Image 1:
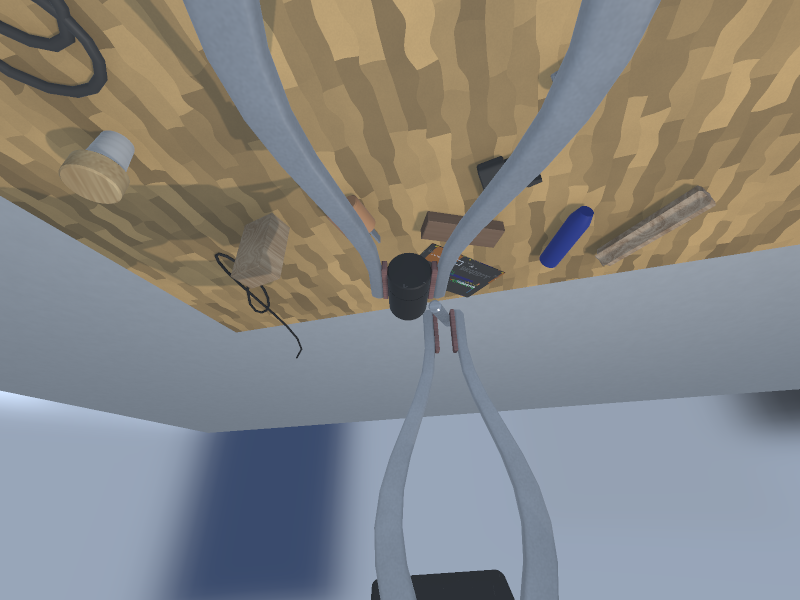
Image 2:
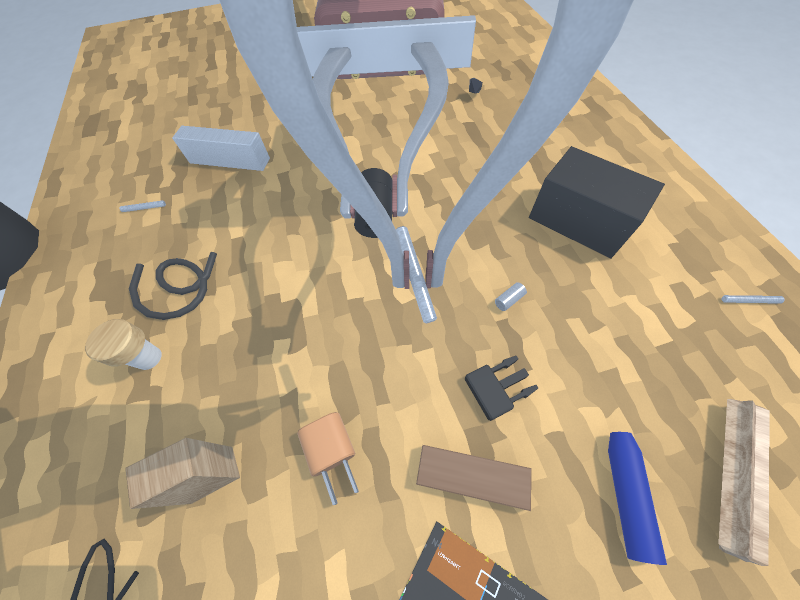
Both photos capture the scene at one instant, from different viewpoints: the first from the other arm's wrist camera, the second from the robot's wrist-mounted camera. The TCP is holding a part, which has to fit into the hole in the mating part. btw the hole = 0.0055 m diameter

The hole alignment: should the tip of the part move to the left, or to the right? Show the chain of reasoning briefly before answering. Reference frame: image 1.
Tip at (434, 305), hole at (407, 303)
Gap along the axis ≈ 1.7 mm
Pushed straight in, it lands at (434, 303)
Its miss has a component of 26.9 px to the right
Scale that way ≈ 2.53 px/mm
Offset = 26.9 / 2.53 = 10.6 mm
Answer: Left
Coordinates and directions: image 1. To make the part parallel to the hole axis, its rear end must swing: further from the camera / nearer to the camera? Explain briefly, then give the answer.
Tip at (434, 305)
30 mm back along its center line: (445, 319)
If it were straight, that would be at (428, 334)
The difference has a component of 15.8 px further from the camera
At about 1.9 px/mm, that's 15.8 / 1.9 = 8.3 mm
Its rear end leans asin(8.3 / 30) = 16° that way, so its tip points nearer to the camera
Answer: Nearer
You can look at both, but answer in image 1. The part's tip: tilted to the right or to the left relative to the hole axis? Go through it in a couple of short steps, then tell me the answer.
Tip at (434, 305)
30 mm back along its center line: (445, 319)
If it were straight, that would be at (428, 334)
The difference has a component of 15.1 px to the right
At about 2.09 px/mm, that's 15.1 / 2.09 = 7.2 mm
Its rear end leans asin(7.2 / 30) = 14° that way, so its tip points to the left
Answer: Left
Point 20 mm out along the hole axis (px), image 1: (407, 324)
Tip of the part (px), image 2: (400, 228)
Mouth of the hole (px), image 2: (373, 226)
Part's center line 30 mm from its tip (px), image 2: (424, 301)
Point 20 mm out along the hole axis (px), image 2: (371, 270)
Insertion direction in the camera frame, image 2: [0.00, -0.89, 0.45]
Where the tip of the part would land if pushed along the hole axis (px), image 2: (400, 225)
